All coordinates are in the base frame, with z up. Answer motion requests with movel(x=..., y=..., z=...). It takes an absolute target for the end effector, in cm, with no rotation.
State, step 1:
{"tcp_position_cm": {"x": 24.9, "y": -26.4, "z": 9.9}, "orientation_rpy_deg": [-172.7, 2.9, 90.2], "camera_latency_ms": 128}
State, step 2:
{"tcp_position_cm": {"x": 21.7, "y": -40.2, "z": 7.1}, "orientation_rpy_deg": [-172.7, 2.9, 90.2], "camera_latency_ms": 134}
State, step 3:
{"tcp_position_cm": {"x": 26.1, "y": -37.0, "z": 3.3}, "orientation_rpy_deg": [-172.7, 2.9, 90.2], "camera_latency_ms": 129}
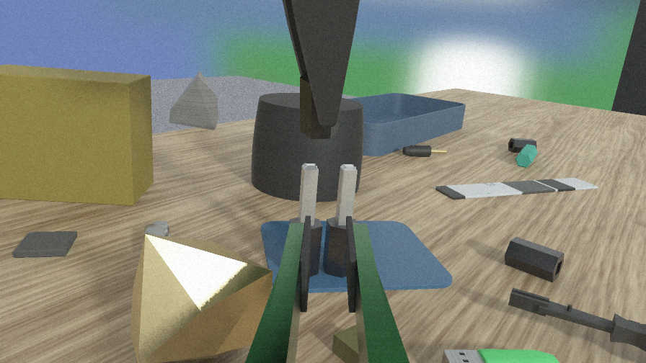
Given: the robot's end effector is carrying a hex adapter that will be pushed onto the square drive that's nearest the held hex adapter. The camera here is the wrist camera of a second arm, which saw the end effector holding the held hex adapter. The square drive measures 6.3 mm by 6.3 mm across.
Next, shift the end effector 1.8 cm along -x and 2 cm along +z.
movel(x=24.3, y=-37.0, z=5.3)
